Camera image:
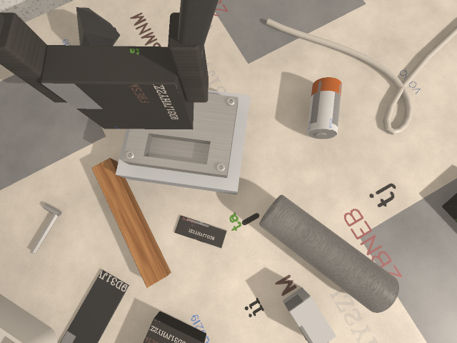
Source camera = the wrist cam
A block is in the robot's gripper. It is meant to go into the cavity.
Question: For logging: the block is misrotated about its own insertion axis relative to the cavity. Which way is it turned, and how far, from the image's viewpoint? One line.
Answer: counterclockwise 8 degrees
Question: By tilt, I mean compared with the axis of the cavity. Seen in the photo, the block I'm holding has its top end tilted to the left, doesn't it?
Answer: No
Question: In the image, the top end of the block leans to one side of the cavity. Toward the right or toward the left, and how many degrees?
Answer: Toward the right, 3°
